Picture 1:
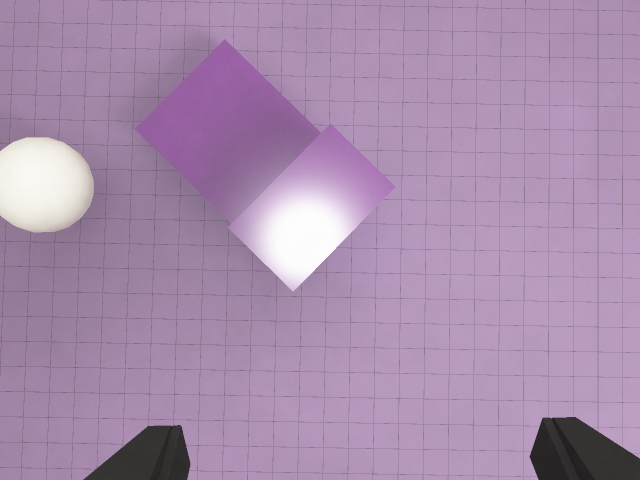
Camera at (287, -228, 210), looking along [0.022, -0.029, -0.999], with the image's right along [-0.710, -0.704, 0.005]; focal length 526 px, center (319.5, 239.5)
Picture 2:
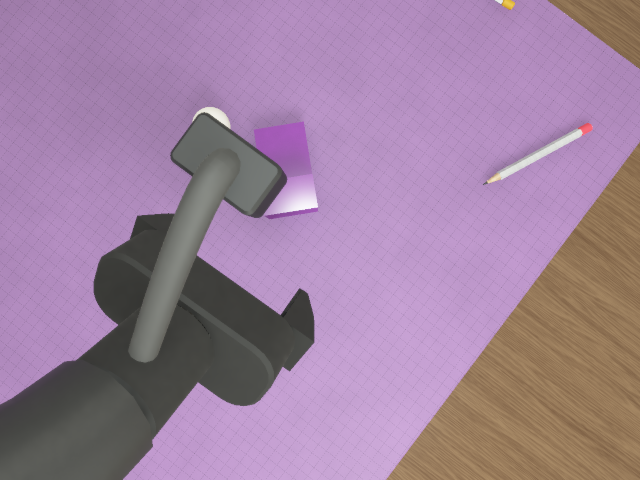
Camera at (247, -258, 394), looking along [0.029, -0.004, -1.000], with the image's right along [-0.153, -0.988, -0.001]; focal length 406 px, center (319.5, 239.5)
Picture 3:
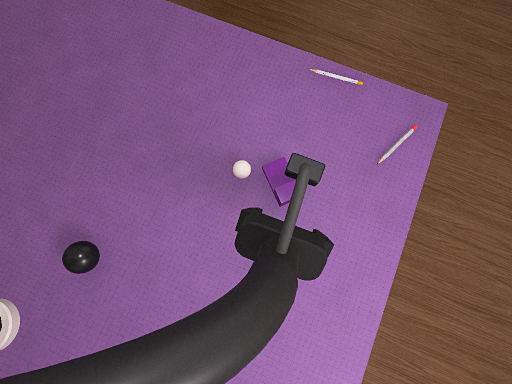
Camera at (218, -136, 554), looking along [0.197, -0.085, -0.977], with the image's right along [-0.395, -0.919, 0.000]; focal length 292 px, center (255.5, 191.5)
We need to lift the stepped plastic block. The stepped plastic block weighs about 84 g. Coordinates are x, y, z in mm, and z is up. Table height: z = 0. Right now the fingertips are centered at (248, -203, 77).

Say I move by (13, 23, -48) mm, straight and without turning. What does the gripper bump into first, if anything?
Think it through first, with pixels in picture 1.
Path of the gripper's tip: (361, 440) to (274, 414)
Height above the table: 77 mm to 30 mm
Nothing is in the way.
Answer: Nothing
